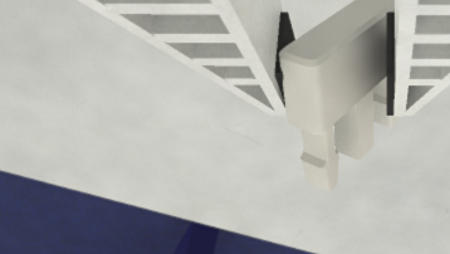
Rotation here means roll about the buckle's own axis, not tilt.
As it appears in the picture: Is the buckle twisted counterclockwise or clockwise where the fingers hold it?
clockwise
